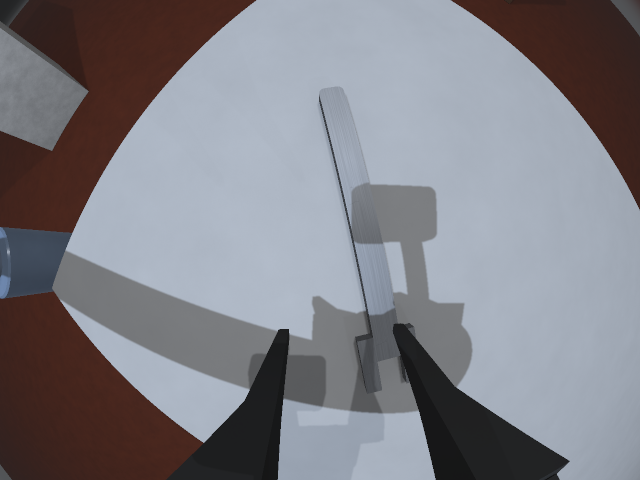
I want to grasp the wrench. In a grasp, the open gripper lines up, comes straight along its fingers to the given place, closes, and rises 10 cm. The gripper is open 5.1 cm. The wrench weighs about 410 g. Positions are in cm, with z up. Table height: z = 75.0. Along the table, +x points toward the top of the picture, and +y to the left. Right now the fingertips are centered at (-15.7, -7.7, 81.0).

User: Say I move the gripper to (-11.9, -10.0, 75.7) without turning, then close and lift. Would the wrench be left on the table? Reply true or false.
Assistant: false
